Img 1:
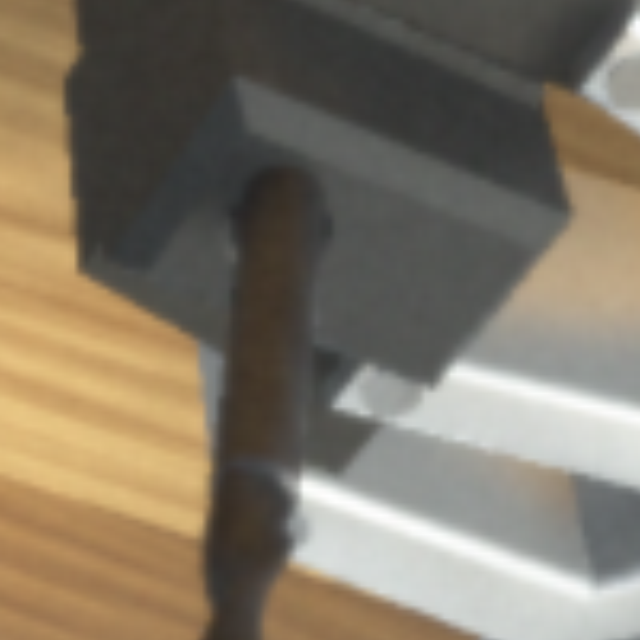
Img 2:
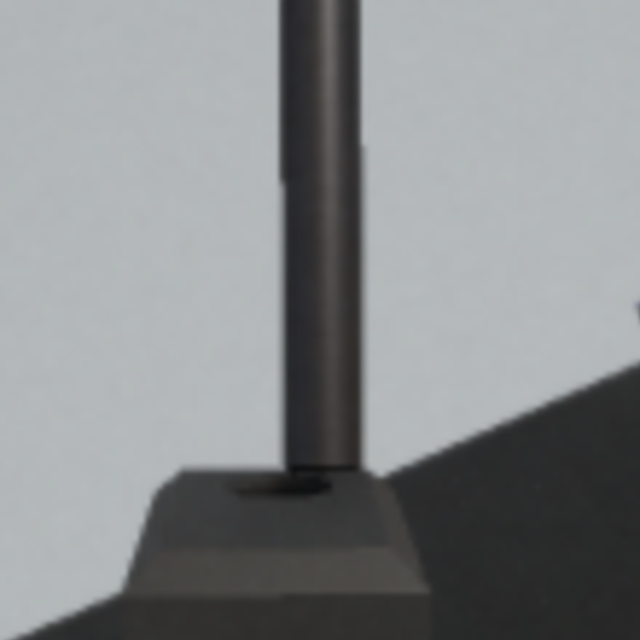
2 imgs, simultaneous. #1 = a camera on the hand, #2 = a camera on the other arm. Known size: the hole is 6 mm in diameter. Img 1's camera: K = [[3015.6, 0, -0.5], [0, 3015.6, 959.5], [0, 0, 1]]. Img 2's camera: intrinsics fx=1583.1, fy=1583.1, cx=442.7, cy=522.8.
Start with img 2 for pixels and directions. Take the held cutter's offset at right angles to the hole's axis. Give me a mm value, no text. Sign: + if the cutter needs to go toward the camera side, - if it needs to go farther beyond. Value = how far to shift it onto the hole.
1
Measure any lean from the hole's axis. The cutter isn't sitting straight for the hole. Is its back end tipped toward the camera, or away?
Away
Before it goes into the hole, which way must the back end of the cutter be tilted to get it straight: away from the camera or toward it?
The back end must be tilted 12° toward the camera.
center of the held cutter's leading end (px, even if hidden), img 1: (284, 196)
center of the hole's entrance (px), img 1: (277, 233)
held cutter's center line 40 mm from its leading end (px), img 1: (241, 609)
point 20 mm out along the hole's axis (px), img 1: (315, 449)
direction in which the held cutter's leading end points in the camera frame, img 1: [0.12, -0.73, 0.68]
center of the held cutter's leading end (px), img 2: (324, 472)
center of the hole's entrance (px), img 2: (276, 486)
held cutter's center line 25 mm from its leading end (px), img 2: (320, 79)
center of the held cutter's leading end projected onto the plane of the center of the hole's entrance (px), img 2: (324, 481)
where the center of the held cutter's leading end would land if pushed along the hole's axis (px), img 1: (283, 190)
